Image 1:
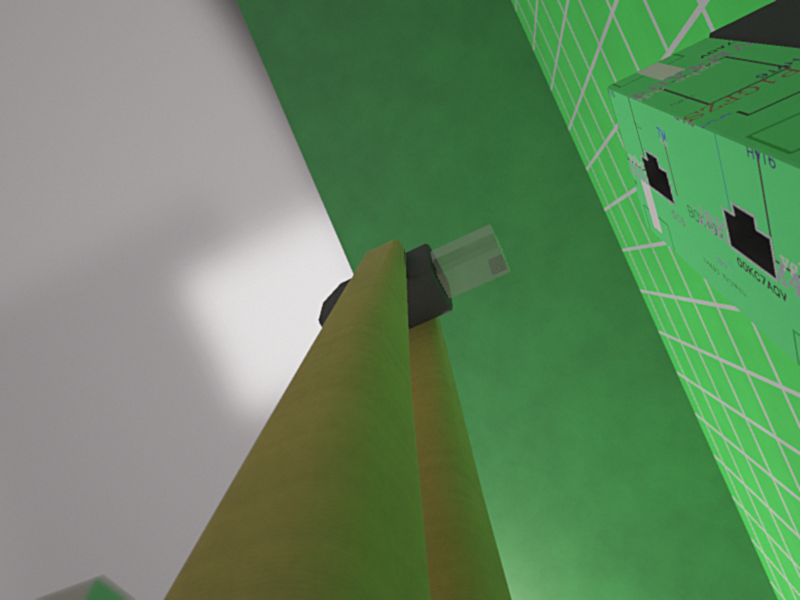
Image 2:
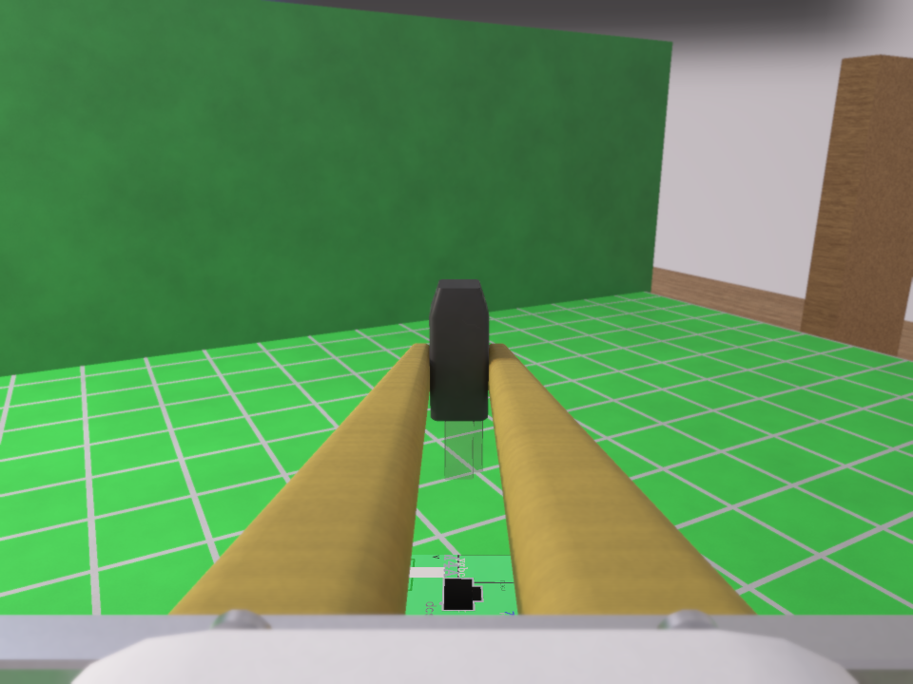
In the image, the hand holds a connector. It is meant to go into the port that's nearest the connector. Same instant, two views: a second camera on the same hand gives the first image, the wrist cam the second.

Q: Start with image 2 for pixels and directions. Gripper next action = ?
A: It's lined up and straight, so slide it straight in.

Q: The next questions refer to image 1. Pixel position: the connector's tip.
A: (501, 248)

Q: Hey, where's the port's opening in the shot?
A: (657, 179)

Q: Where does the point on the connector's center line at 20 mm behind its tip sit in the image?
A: (421, 284)

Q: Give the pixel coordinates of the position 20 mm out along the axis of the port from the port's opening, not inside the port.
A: (565, 219)

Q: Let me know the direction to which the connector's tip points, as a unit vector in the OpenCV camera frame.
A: [0.89, -0.39, -0.23]

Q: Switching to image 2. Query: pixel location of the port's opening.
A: (458, 593)

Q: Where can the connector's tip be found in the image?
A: (459, 468)

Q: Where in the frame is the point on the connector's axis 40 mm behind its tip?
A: (459, 304)

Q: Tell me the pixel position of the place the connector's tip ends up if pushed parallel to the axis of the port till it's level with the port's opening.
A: (458, 593)

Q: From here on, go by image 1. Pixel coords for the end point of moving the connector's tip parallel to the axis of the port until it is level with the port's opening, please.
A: (657, 179)

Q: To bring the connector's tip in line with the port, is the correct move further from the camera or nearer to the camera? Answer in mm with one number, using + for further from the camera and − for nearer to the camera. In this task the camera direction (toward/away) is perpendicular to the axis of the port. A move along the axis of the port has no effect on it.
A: 0
